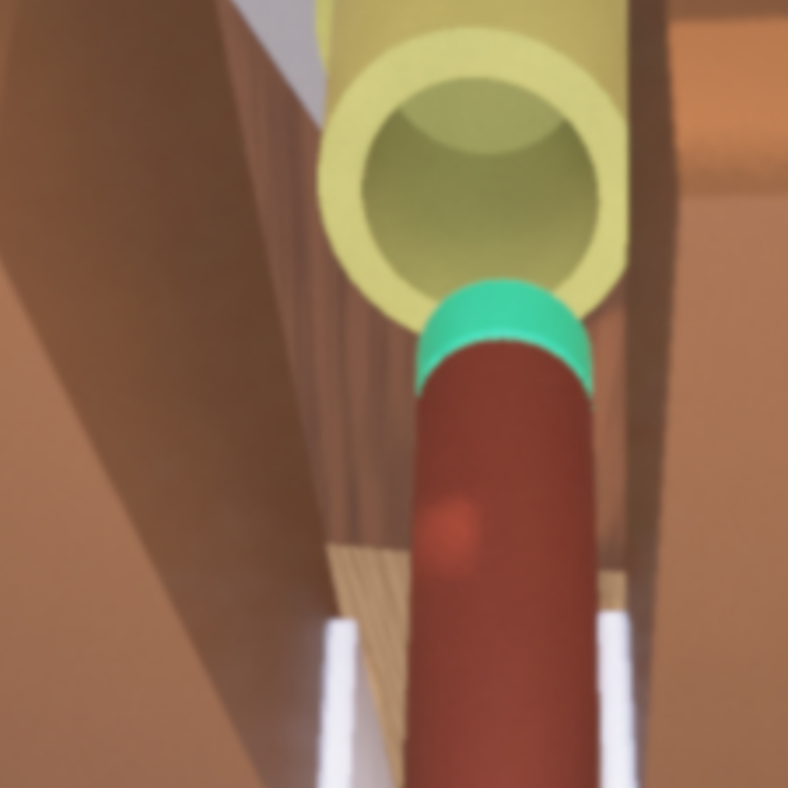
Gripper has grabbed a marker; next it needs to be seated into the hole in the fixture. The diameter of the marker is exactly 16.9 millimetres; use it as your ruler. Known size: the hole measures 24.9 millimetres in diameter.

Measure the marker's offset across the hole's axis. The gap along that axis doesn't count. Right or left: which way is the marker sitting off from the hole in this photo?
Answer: right
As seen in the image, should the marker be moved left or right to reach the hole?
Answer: Left
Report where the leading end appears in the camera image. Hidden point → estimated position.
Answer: (504, 353)
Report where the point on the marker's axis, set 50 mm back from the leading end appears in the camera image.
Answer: (504, 763)
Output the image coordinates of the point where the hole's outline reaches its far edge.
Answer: (481, 312)
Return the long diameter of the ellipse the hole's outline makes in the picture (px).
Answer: 243 px
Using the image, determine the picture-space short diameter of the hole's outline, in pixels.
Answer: 230 px
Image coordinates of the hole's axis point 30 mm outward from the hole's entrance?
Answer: (479, 403)
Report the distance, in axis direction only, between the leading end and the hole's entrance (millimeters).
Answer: 23 mm
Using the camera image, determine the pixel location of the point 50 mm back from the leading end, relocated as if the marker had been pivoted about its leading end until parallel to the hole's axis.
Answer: (504, 763)
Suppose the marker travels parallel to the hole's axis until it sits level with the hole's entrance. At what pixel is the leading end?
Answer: (504, 201)
